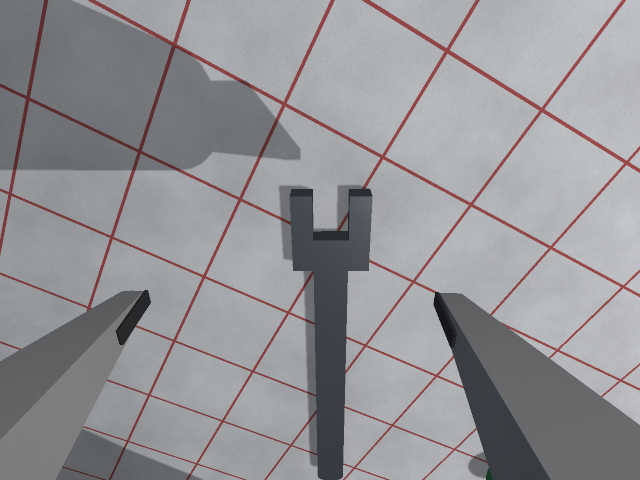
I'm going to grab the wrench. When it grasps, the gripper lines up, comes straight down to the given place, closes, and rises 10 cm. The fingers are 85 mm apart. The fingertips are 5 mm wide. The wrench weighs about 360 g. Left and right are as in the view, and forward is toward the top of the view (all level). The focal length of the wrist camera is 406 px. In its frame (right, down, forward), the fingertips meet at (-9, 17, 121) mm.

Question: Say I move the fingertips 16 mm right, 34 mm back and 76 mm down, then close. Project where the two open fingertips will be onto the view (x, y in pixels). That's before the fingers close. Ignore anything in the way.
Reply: (252, 266) and (421, 267)

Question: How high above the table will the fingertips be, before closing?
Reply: 15 mm

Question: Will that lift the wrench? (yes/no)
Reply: no

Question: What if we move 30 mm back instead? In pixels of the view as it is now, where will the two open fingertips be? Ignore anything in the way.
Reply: (167, 371) and (422, 374)

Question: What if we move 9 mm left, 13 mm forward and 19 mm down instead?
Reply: (138, 229) and (397, 230)

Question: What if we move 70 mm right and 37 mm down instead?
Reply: (370, 240) and (596, 242)
